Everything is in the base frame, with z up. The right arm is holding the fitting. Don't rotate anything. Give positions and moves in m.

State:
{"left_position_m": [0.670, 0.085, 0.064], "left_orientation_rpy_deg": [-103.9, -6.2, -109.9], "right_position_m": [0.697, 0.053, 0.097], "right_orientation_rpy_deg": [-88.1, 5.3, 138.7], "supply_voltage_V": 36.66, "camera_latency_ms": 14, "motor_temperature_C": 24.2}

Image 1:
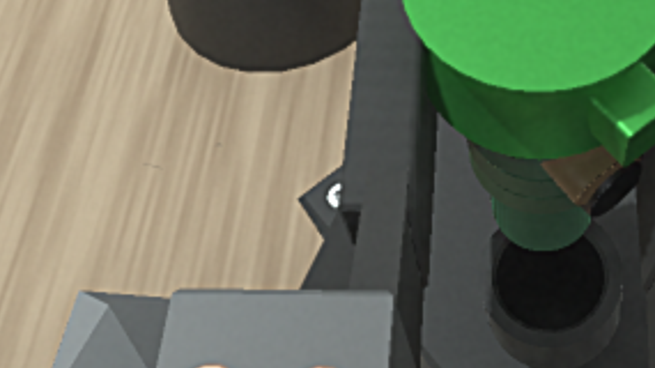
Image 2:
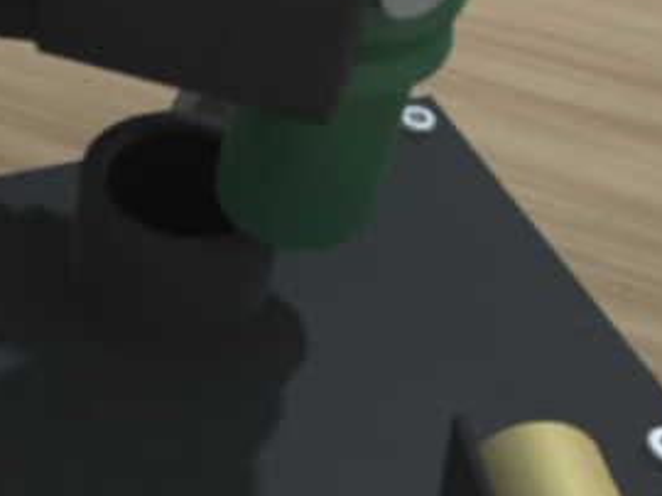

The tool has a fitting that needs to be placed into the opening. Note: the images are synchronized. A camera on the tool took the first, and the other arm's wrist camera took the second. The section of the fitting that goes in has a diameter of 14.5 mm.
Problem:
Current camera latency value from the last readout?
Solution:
14 ms
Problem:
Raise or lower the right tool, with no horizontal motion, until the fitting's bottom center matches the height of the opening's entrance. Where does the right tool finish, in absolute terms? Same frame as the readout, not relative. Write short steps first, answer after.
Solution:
Now at [0.697, 0.053, 0.097]
Move by [0.000, 0.000, -0.001]
x: 0.697 + 0.000 = 0.697
y: 0.053 + 0.000 = 0.053
z: 0.097 - 0.001 = 0.096
Final answer: [0.697, 0.053, 0.096]
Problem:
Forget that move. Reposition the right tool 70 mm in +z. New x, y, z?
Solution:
[0.697, 0.053, 0.167]
